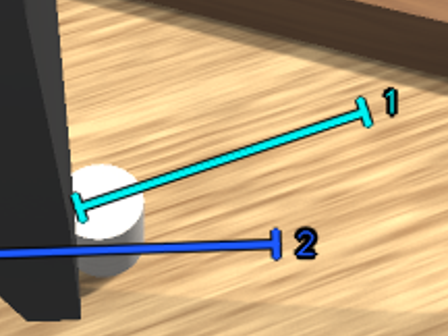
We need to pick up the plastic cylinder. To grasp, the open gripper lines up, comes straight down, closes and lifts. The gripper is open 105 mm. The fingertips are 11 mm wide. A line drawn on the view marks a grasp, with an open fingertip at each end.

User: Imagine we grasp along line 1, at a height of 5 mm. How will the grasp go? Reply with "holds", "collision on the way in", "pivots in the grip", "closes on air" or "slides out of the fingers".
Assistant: collision on the way in
